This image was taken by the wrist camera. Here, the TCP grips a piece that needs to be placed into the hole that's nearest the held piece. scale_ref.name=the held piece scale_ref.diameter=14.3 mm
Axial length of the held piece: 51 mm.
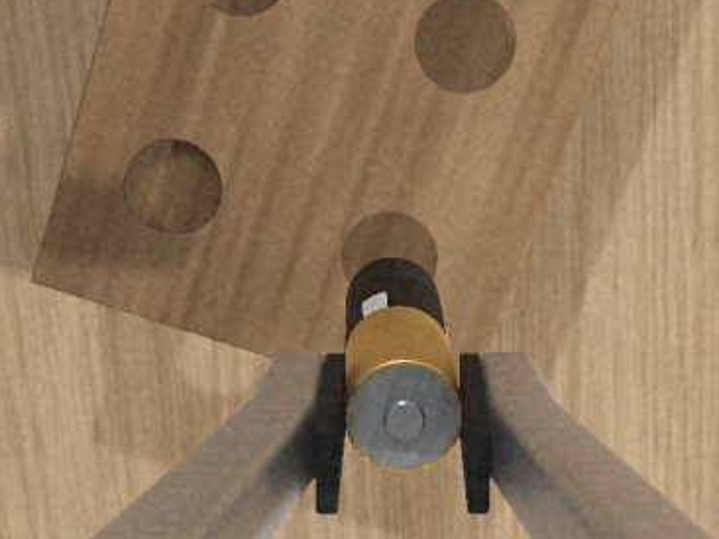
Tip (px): [392, 302]
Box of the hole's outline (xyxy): [340, 211, 437, 305]
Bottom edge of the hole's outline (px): [389, 305]
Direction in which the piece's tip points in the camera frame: [-0.03, -0.31, 0.95]
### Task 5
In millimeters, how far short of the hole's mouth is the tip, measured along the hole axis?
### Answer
Can't tell exactly from nearly end-on: probably 7 to 32 mm. A look from the side would settle it.
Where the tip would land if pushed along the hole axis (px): [389, 260]
